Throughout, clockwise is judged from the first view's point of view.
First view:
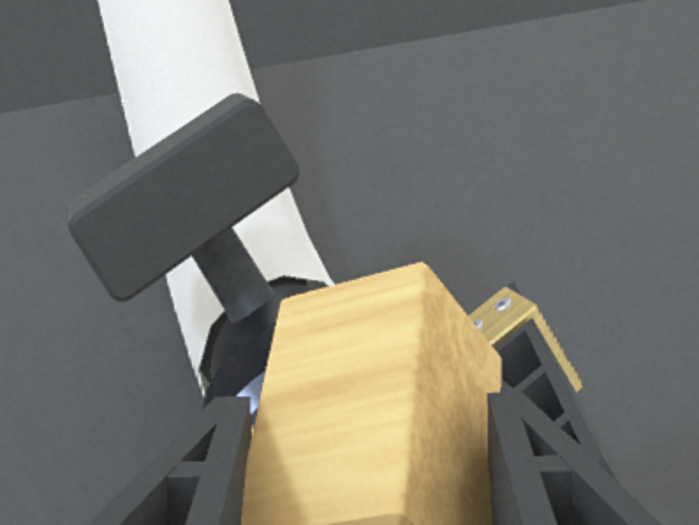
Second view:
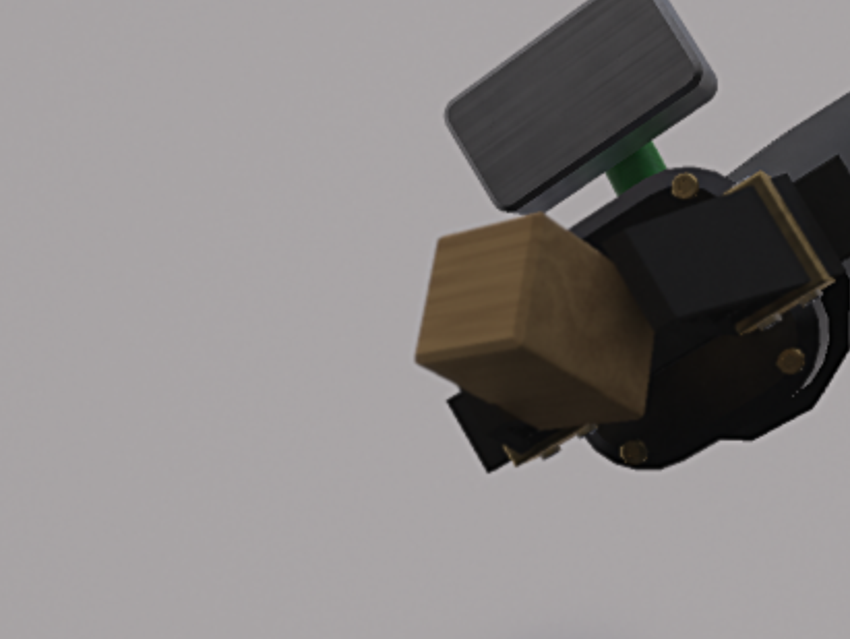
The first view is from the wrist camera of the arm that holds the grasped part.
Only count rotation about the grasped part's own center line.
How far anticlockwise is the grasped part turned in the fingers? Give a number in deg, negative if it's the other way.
30

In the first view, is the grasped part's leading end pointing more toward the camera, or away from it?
Away

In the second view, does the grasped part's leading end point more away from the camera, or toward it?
Toward
